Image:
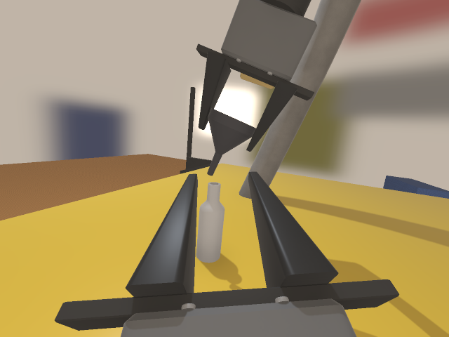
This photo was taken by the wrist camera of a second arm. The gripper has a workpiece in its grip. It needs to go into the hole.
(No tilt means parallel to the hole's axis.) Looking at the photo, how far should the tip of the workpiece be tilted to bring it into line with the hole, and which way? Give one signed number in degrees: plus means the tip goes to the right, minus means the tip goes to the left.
18°
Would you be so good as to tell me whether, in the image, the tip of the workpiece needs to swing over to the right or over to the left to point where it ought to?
It needs to swing 18° over to the right.
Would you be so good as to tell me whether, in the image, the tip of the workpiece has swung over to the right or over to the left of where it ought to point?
It has swung 18° over to the left.
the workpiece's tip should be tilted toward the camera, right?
yes
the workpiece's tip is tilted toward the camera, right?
no
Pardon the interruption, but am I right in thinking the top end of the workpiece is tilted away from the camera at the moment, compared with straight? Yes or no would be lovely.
No
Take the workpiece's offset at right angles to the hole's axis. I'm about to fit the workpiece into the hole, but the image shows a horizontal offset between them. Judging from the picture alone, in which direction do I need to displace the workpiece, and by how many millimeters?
Right, 7 mm.
